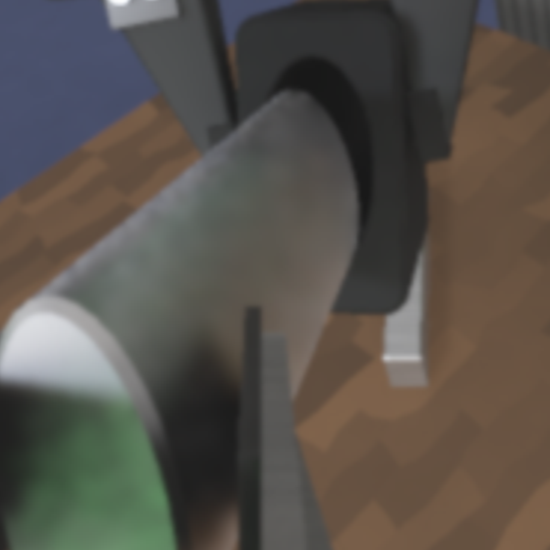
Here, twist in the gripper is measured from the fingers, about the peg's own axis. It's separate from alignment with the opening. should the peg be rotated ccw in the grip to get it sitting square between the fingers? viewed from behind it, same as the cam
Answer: no
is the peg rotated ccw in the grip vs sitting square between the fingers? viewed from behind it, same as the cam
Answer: yes
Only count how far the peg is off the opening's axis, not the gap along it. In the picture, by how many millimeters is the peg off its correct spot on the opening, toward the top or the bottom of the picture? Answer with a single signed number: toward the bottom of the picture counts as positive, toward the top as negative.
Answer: +3.0 mm
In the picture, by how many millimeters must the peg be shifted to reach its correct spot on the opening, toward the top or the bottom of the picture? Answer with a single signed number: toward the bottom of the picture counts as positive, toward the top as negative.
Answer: -3.0 mm
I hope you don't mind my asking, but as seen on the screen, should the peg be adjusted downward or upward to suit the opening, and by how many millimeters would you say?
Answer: Upward, 3.0 mm
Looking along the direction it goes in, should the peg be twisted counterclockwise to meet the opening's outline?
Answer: No.
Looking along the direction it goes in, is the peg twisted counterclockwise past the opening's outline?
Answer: Yes.
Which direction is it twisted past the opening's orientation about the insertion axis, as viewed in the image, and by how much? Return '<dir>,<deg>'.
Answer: counterclockwise,10.1
